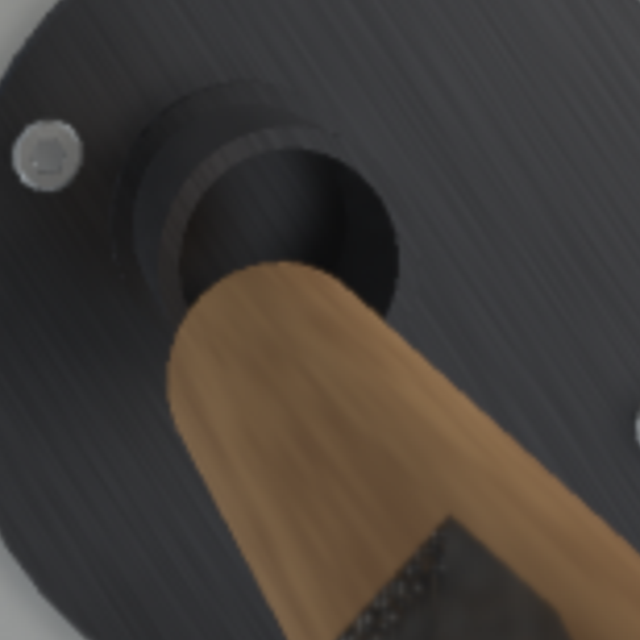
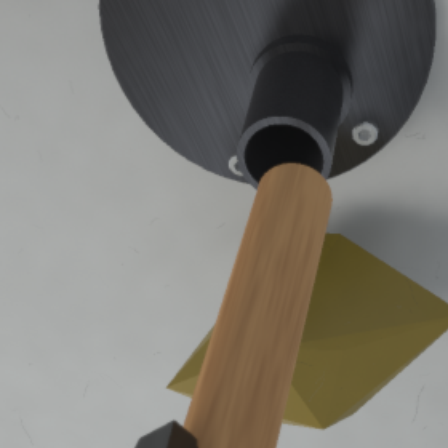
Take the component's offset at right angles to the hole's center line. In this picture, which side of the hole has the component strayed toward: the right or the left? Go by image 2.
It has strayed toward the right.
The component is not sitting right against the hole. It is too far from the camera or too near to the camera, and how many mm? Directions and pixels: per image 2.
Too near to the camera, by 5 mm.
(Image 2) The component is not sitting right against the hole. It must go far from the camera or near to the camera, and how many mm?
Far from the camera, by 5 mm.
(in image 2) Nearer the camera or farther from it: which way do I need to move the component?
Farther from it.
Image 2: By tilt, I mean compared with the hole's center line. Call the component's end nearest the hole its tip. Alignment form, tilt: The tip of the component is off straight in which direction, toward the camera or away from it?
The tip is off straight by 2° away from the camera.
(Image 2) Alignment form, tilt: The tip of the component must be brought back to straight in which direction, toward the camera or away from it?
The tip must be brought back 2° toward the camera.
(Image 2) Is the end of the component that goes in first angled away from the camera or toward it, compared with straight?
away
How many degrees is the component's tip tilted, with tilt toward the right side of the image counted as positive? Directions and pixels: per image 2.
2°
